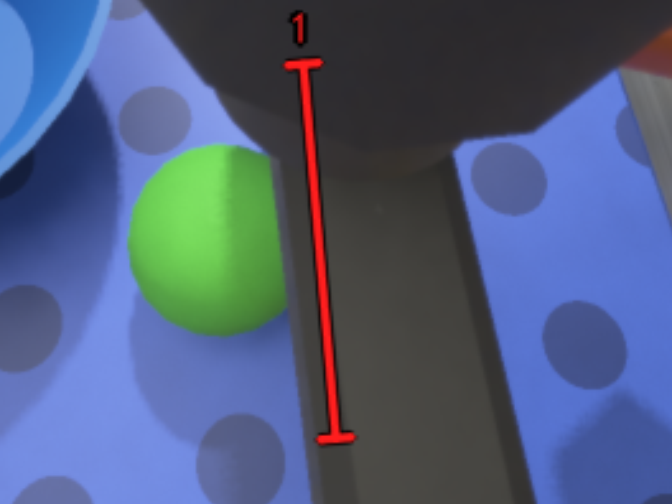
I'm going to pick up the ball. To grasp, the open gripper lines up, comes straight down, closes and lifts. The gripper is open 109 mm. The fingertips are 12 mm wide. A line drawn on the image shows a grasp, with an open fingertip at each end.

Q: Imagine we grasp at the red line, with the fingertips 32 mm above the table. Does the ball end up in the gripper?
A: No
